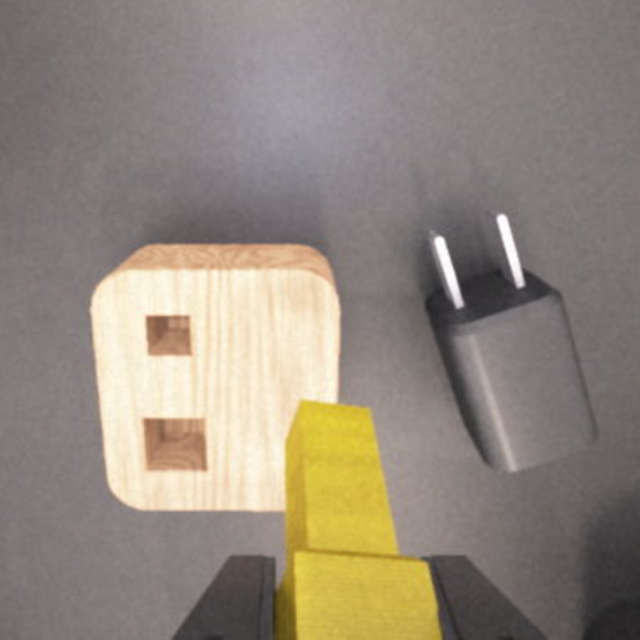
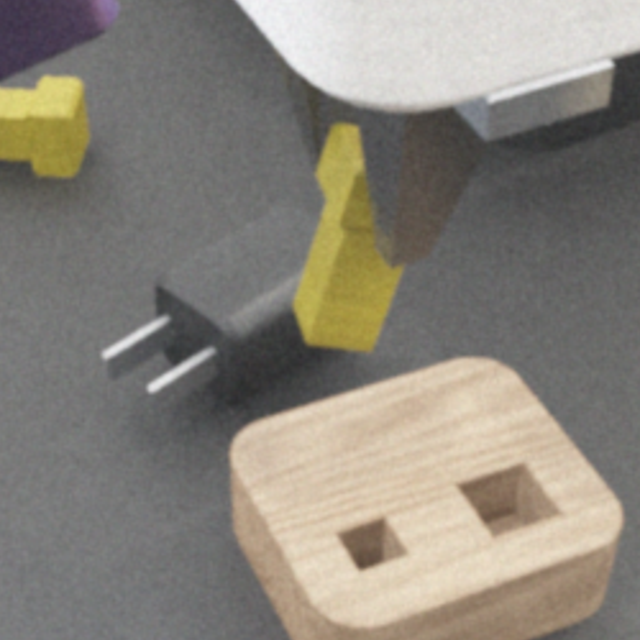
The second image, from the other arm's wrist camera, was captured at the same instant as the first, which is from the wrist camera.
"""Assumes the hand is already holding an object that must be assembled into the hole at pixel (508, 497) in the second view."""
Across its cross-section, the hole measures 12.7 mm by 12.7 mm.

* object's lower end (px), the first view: (325, 424)
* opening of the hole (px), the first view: (175, 446)
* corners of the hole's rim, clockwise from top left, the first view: (142, 418), (204, 418), (207, 472), (146, 472)
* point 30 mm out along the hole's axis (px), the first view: (124, 583)
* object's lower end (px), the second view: (331, 330)
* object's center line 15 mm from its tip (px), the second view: (359, 250)
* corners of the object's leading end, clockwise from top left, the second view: (295, 308), (353, 316), (368, 351), (308, 344)
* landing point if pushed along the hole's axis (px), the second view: (329, 413)
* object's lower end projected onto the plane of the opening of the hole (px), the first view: (320, 365)
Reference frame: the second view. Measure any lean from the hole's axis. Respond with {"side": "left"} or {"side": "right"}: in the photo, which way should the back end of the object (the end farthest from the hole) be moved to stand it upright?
{"side": "left"}
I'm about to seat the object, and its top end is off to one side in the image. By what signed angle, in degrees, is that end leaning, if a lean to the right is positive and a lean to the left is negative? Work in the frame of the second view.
15°
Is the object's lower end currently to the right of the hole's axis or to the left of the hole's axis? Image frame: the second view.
left
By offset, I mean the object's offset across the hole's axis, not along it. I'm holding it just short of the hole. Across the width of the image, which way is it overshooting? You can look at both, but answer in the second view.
To the left.
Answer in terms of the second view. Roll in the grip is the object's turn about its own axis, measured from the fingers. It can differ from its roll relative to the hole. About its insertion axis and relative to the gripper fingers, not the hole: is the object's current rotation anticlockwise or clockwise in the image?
clockwise
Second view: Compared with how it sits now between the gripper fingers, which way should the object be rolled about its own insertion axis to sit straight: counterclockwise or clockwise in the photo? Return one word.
counterclockwise
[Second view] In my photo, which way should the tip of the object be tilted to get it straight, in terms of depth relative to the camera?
Away from the camera
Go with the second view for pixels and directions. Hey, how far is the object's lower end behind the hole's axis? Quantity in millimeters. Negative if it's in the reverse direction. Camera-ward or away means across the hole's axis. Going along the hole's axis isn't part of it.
16.2
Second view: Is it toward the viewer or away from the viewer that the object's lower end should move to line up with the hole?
toward
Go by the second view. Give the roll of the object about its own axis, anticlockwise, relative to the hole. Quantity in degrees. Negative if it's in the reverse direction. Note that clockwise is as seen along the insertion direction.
-13
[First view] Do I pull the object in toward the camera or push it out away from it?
Push it out away from the camera, 23.3 mm.
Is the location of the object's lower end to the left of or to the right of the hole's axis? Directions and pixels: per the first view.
right
